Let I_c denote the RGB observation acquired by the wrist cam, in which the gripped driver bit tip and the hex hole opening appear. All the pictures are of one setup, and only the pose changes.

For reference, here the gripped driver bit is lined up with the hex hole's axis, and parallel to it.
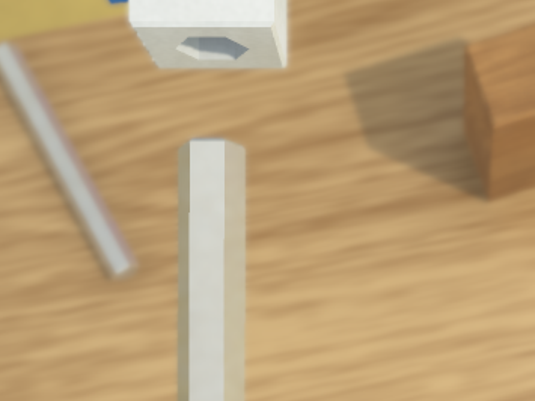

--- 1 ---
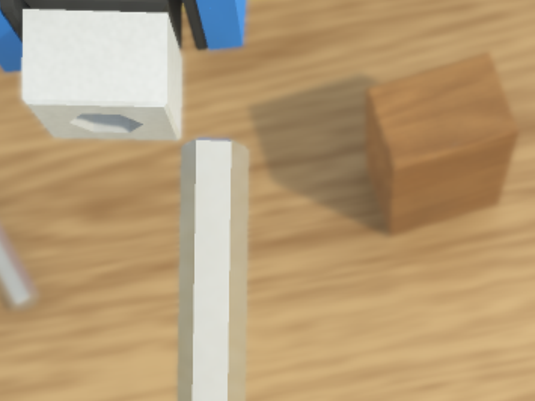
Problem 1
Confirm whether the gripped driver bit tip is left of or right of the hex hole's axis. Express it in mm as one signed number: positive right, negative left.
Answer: +11.4
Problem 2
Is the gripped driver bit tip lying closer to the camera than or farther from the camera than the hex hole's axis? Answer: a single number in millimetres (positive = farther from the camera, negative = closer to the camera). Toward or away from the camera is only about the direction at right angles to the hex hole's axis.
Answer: -4.6
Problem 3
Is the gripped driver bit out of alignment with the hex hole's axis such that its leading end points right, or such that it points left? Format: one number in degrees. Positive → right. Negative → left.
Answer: +1
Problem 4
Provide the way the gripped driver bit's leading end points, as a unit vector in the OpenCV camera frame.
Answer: [0.01, -1.00, 0.01]
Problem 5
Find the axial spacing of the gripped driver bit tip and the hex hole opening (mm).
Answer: 2.9

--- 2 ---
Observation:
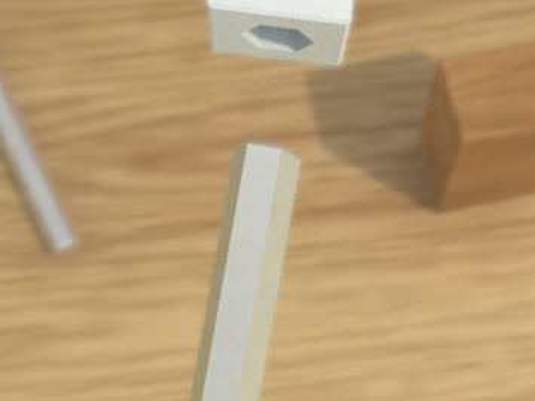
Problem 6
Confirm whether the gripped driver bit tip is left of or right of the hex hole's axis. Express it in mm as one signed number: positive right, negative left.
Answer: -0.1
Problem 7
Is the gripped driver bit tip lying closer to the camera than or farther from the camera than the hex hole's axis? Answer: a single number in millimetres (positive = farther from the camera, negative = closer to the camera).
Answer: 0.0
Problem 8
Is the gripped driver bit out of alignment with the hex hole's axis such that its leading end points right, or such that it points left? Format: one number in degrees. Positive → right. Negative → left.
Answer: +6
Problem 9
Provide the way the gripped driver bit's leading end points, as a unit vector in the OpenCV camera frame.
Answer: [0.17, -0.98, 0.04]
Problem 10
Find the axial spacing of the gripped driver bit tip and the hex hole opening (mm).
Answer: 12.1

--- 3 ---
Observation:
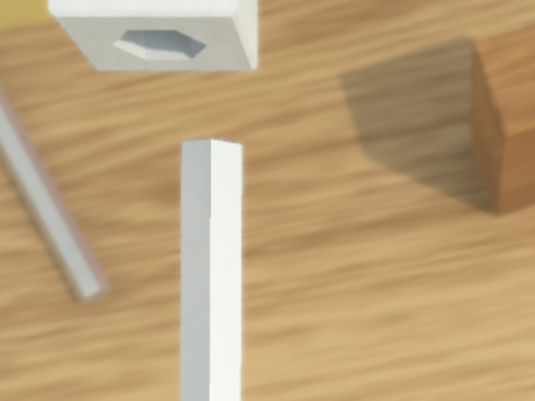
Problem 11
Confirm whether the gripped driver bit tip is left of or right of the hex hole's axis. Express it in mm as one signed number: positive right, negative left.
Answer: +4.8
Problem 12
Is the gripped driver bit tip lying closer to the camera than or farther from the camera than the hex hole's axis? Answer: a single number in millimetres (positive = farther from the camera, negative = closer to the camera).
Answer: +25.6
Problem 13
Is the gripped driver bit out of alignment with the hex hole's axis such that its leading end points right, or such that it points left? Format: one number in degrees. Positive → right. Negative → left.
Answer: 0
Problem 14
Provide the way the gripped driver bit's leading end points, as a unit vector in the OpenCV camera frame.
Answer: [0.00, -1.00, 0.01]
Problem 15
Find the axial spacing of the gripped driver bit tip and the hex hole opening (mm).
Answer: 1.2

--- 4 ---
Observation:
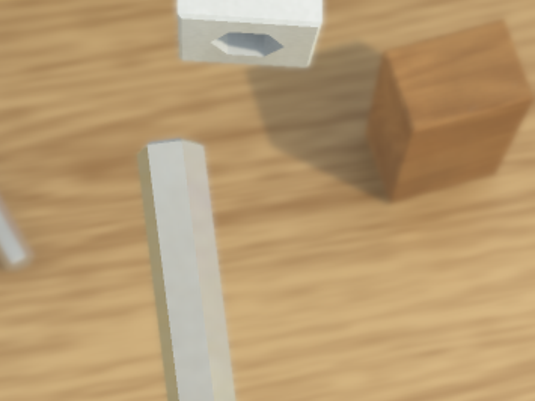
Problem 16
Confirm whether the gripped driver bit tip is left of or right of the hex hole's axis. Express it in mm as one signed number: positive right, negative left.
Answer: -8.1
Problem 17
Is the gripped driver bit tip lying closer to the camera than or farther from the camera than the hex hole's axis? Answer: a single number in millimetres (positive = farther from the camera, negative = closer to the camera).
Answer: -0.2
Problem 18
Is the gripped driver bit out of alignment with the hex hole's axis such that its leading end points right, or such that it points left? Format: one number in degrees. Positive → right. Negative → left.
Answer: -7
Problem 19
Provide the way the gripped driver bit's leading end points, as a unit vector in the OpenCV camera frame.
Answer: [-0.12, -0.99, 0.00]
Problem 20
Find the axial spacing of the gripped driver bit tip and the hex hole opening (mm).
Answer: 11.2

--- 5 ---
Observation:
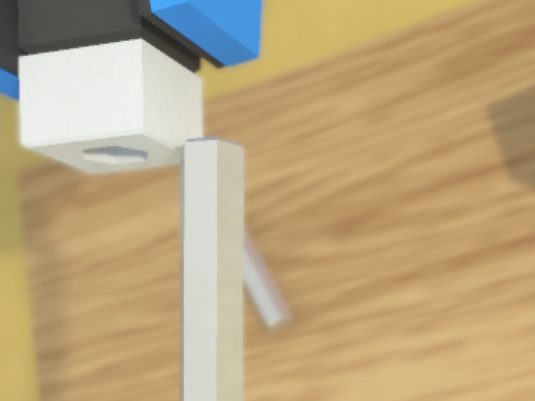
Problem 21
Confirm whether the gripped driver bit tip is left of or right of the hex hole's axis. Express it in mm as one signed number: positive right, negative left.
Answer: +10.2
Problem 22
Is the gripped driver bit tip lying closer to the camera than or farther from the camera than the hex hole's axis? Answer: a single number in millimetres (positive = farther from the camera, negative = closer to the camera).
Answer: -6.1
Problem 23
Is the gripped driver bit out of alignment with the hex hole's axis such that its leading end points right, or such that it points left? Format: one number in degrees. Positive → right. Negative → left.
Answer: +2
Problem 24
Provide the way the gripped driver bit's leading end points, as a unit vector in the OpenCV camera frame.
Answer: [0.00, -1.00, 0.02]
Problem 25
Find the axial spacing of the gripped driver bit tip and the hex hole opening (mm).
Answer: 0.2

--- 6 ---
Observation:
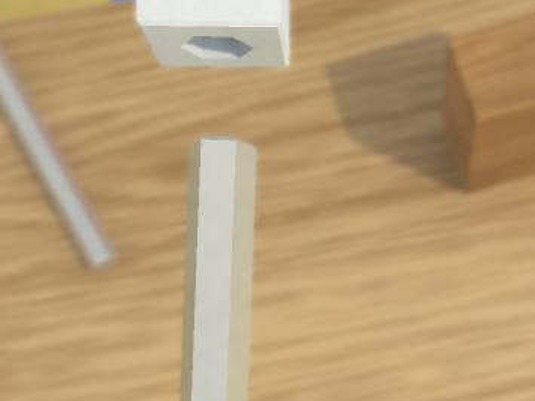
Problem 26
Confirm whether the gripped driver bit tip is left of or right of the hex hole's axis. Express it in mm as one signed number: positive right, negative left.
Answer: +0.7
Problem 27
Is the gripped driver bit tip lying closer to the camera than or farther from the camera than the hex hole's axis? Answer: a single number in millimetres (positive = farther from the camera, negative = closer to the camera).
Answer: -1.9
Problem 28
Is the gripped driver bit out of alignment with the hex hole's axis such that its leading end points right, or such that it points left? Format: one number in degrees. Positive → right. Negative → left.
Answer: +2
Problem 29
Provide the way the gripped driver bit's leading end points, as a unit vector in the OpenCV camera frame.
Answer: [0.04, -1.00, -0.01]
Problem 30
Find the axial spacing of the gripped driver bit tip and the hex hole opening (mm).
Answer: 10.7
